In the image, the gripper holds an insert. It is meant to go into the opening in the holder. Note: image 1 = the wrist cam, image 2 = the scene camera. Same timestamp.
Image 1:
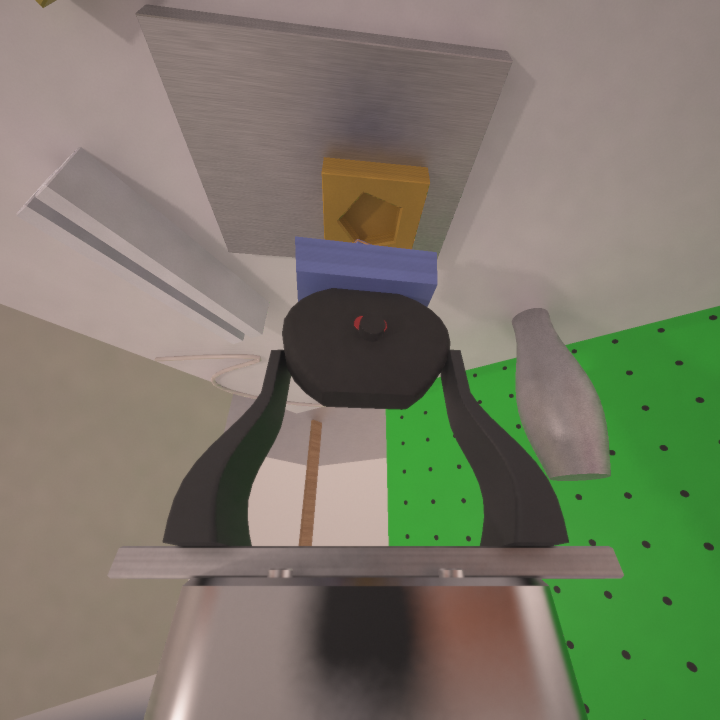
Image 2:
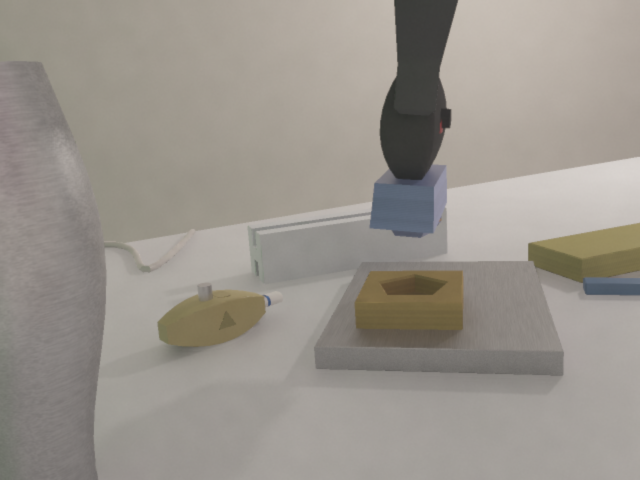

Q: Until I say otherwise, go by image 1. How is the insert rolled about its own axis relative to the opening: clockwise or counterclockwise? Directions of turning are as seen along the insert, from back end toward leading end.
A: clockwise

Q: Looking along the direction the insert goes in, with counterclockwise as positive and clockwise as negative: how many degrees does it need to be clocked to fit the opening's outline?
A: 3°

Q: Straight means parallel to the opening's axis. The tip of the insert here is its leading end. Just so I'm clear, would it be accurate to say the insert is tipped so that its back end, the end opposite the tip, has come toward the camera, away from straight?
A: Yes

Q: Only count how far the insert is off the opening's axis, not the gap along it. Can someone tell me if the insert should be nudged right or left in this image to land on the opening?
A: It should be nudged right.

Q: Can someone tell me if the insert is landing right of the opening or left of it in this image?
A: It's landing left of it.

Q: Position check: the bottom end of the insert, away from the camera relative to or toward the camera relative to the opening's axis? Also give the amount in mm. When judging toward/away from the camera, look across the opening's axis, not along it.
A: 0 mm
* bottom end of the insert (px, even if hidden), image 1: [363, 258]
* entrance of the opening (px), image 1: [371, 224]
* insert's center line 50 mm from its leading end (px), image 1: [366, 347]
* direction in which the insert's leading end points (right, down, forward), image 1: [-0.03, -0.83, 0.55]
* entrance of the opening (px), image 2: [411, 285]
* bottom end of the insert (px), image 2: [410, 232]
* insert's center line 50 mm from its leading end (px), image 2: [415, 119]
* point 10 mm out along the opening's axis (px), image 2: [411, 263]
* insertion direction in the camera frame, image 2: [0.07, 0.97, 0.23]
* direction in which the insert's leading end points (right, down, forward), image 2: [-0.01, 0.96, 0.27]
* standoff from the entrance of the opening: 24 mm
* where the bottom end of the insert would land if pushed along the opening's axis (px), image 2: [412, 282]
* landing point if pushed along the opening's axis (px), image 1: [363, 223]
